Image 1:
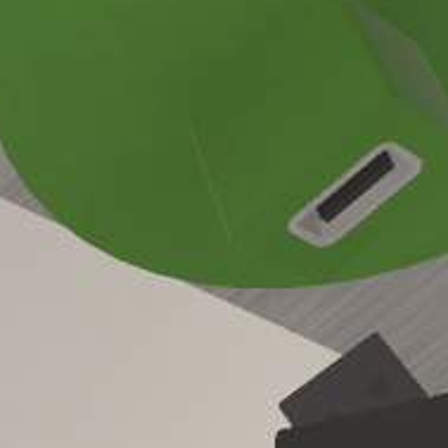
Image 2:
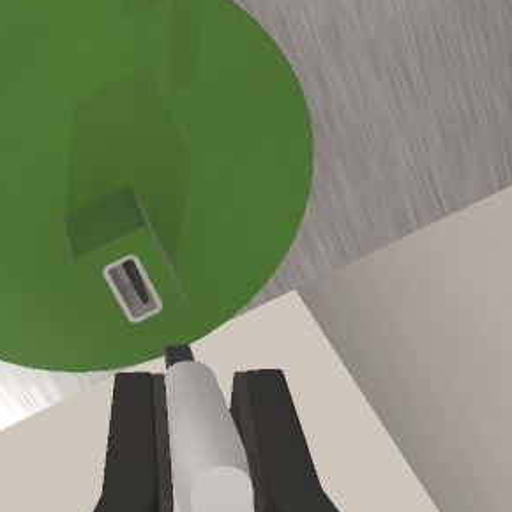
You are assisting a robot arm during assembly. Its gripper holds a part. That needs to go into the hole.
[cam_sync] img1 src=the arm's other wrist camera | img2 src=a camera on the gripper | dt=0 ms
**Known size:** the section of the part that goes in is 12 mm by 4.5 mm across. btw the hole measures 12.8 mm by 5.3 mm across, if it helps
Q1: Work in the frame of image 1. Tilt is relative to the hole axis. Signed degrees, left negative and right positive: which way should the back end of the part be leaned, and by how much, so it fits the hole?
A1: -13°

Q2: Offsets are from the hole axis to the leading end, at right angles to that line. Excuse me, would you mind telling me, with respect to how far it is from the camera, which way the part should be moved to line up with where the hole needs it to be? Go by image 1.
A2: Nearer the camera

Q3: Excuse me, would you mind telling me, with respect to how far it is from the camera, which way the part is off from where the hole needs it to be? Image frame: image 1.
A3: Too far from the camera

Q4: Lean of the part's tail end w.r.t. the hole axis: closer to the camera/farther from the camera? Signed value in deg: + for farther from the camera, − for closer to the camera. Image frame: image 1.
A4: -5

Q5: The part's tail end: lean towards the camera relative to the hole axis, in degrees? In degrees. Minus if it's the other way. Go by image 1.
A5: 5

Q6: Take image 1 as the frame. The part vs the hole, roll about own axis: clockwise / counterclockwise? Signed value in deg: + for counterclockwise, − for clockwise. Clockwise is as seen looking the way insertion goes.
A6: -22
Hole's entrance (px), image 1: (355, 195)
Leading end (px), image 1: (333, 377)
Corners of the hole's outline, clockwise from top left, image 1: (294, 224), (385, 147), (415, 166), (326, 241)
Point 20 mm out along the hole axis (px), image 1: (427, 352)
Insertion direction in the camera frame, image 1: [-0.30, -0.62, 0.72]
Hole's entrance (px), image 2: (133, 289)
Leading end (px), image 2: (178, 375)
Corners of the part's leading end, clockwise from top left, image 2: (164, 345), (189, 343), (192, 404), (168, 407)
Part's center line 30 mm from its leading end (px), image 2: (208, 471)
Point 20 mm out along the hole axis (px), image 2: (153, 354)
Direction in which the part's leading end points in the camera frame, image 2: [-0.06, -0.16, 0.98]
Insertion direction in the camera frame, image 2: [-0.15, -0.37, 0.92]
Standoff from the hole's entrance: 14.8 mm
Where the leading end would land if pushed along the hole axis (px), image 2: (161, 326)
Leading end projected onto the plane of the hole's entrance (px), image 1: (288, 263)
